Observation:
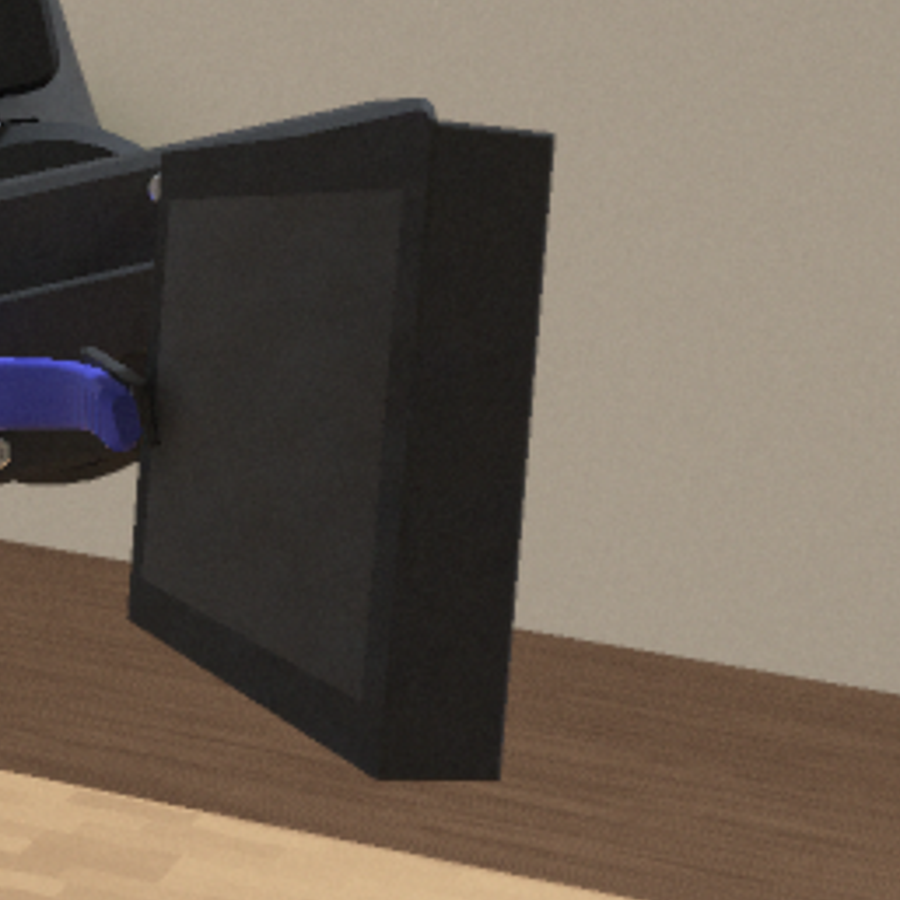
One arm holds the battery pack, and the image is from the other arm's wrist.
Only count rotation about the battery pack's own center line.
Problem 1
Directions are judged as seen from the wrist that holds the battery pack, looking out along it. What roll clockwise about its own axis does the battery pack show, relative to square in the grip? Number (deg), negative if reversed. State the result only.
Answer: -17

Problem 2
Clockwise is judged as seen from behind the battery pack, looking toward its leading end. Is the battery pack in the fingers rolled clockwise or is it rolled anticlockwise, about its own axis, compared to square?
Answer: Anticlockwise

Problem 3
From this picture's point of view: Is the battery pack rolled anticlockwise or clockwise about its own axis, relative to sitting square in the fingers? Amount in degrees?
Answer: Clockwise, 17 degrees

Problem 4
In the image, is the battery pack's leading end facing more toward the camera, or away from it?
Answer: Toward

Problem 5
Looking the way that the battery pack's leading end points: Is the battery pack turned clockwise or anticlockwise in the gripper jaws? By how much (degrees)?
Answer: Anticlockwise, 17 degrees
